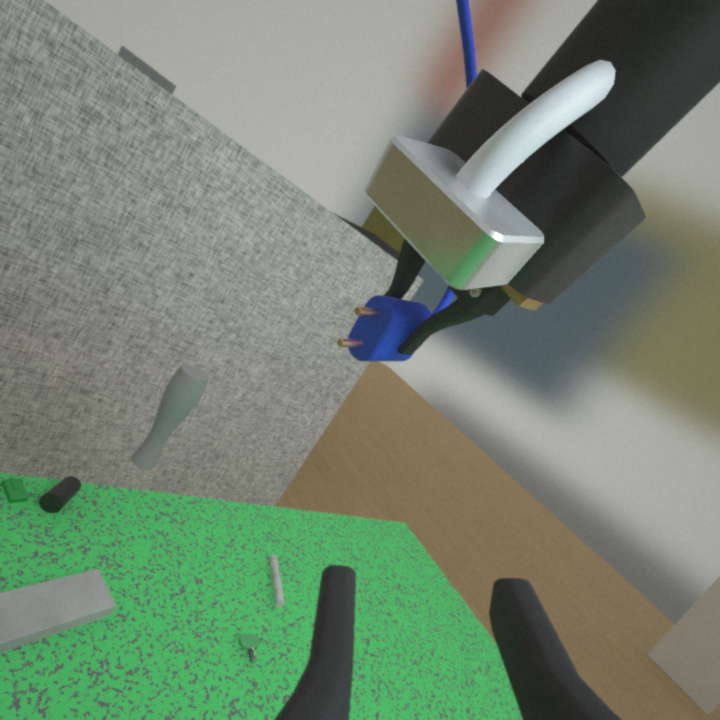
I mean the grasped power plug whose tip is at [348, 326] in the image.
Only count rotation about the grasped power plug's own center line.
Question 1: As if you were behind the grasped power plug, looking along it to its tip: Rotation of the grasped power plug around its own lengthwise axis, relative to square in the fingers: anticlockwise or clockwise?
Clockwise

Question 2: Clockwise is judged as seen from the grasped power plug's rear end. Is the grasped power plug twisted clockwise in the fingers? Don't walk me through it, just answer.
Yes

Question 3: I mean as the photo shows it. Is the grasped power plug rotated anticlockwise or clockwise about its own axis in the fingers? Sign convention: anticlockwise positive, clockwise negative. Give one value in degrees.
12

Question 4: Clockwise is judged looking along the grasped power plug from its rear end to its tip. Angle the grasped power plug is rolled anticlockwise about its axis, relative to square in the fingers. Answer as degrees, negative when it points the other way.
-12
